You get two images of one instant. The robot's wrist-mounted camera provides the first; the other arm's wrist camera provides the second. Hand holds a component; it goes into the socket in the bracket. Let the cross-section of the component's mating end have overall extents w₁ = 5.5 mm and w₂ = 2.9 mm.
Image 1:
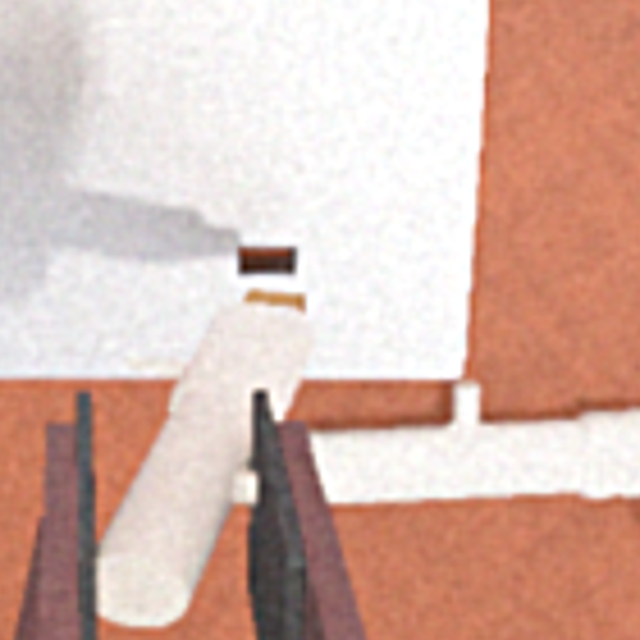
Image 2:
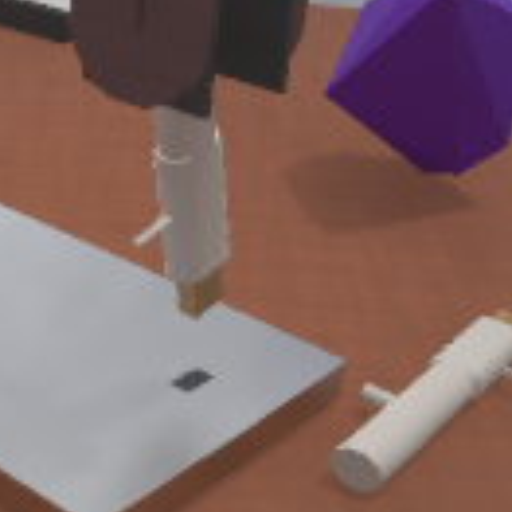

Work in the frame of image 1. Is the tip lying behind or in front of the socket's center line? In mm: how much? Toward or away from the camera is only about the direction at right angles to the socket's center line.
0.1 mm behind

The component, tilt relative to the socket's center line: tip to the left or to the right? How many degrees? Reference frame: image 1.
15° right

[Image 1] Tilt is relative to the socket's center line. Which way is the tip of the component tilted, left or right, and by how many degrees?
Right, 15 degrees
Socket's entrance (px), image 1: [267, 261]
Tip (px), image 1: [277, 304]
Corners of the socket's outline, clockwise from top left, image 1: [237, 246], [297, 246], [296, 276], [237, 277]
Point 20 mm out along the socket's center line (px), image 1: [286, 337]
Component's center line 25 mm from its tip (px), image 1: [222, 415]
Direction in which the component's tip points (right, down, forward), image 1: [0.24, -0.35, 0.91]
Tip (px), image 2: [201, 304]
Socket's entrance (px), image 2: [192, 379]
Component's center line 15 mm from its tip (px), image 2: [193, 211]
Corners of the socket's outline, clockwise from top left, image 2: [169, 382], [196, 367], [214, 376], [188, 392]
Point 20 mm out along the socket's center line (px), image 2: [206, 244]
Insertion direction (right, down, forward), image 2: [-0.04, 0.87, 0.49]
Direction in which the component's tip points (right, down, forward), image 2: [0.13, 0.74, 0.66]
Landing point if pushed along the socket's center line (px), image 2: [193, 379]
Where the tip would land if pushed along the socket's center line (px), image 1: [267, 262]
